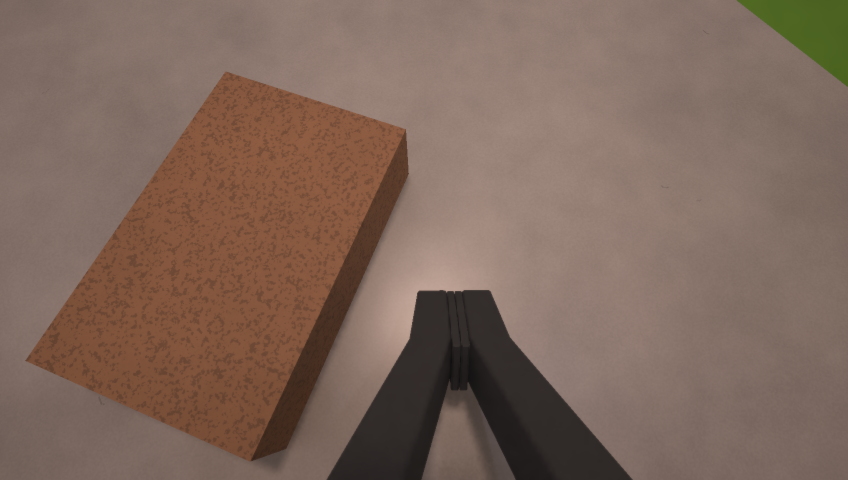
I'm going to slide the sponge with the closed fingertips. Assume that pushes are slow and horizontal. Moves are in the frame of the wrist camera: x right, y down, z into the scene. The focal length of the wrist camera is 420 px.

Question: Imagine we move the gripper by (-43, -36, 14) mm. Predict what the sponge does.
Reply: It slides, and turns counterclockwise by about 15° (seen from above).
